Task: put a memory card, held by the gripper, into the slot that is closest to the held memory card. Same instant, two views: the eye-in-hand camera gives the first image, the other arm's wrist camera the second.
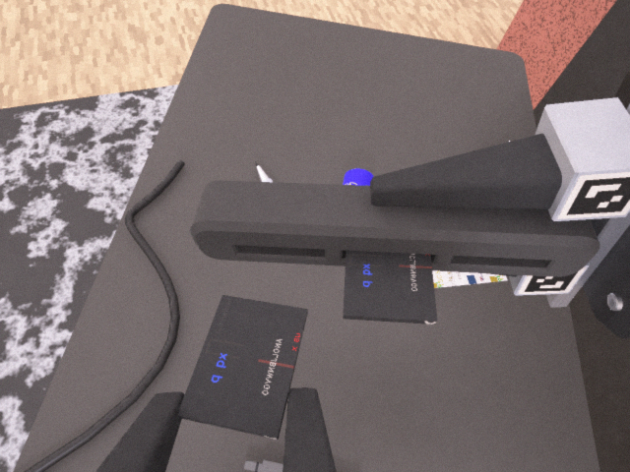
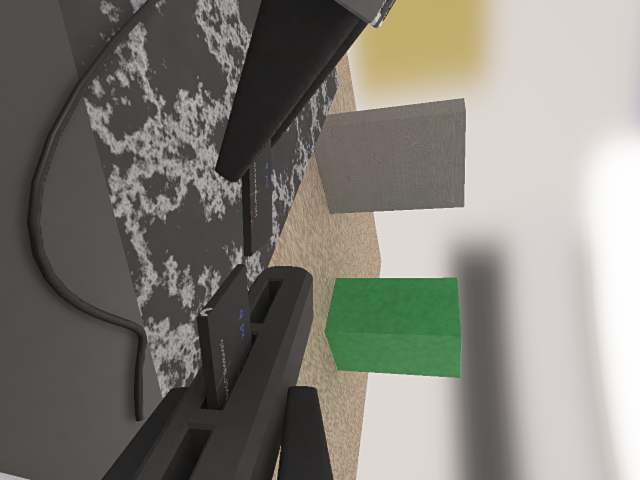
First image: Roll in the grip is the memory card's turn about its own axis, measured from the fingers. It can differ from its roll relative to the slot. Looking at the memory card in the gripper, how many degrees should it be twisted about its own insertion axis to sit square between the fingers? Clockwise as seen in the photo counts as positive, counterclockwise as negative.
2°
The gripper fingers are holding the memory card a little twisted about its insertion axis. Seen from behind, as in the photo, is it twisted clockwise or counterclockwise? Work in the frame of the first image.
Counterclockwise
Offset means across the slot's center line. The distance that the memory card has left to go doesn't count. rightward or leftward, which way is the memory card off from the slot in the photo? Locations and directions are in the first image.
leftward
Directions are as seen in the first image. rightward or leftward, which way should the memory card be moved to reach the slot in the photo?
rightward
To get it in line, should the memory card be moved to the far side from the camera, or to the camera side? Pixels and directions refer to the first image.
To the camera side, 2 mm.
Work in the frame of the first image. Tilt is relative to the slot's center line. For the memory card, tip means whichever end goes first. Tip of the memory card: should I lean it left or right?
Left.
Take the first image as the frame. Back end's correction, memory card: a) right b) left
a
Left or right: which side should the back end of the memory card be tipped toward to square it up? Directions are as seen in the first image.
Right
